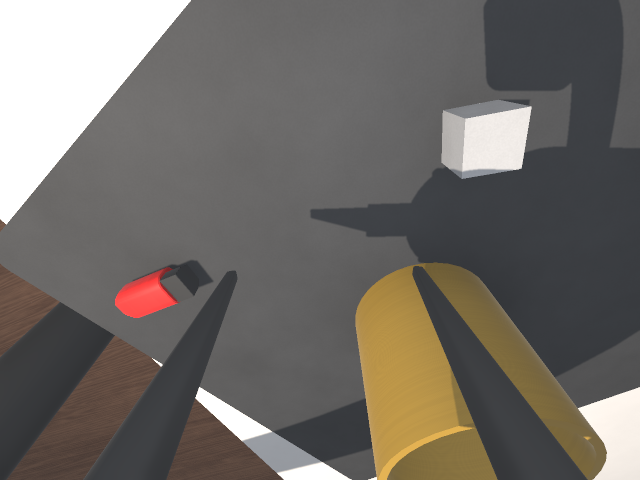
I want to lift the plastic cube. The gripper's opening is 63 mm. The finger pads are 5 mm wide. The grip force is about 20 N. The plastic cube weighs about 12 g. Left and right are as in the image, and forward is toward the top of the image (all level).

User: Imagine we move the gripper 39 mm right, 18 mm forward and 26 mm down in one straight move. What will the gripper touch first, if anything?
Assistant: Nothing
